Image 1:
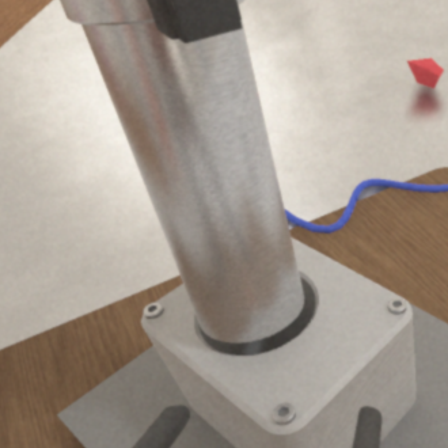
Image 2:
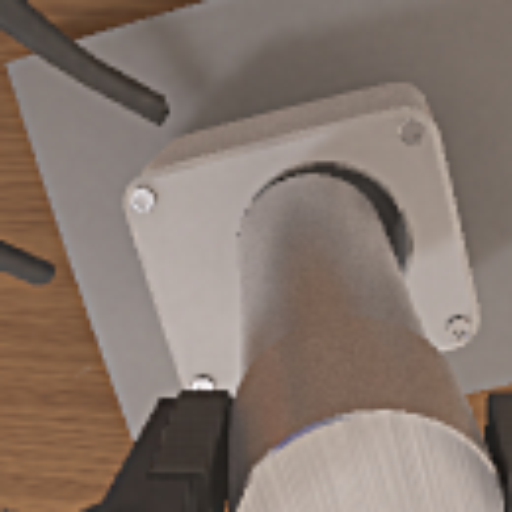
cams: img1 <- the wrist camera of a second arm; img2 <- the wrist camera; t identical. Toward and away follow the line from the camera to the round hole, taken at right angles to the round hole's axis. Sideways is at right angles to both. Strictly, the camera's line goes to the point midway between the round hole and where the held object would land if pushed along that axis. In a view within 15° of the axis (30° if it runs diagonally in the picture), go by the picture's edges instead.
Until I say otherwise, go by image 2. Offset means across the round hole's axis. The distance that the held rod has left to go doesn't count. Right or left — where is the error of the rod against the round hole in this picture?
Left
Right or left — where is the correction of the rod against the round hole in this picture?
Right
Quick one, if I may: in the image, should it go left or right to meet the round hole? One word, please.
right
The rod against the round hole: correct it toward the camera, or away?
away
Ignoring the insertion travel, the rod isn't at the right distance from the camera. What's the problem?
It's too close to the camera.
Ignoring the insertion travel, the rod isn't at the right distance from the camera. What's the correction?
Move it farther from the camera.
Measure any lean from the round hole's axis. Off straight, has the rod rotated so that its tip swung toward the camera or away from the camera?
Toward the camera
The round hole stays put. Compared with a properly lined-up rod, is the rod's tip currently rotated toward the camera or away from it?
The tip is rotated 2.8° toward the camera.
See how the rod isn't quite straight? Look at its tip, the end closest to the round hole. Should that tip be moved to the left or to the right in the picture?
Right
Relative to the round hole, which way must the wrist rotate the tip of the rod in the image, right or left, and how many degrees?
Right, 6.9 degrees
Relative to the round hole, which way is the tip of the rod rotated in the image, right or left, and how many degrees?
Left, 6.9 degrees
